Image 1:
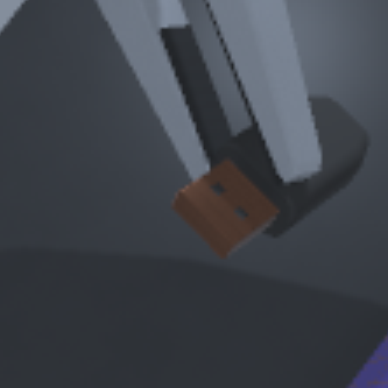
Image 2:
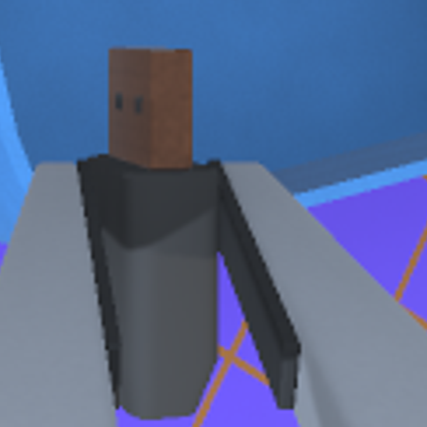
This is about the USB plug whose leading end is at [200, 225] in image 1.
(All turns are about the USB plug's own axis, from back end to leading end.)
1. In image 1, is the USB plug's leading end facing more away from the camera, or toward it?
Toward
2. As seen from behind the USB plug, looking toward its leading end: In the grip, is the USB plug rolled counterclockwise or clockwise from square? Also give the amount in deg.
Clockwise, 16 degrees
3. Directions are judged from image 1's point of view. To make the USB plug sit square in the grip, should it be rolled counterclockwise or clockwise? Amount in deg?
Clockwise, 16 degrees
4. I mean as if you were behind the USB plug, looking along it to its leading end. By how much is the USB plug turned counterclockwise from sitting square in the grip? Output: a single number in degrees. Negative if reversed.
-16
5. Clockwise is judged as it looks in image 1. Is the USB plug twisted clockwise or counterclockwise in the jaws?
Counterclockwise
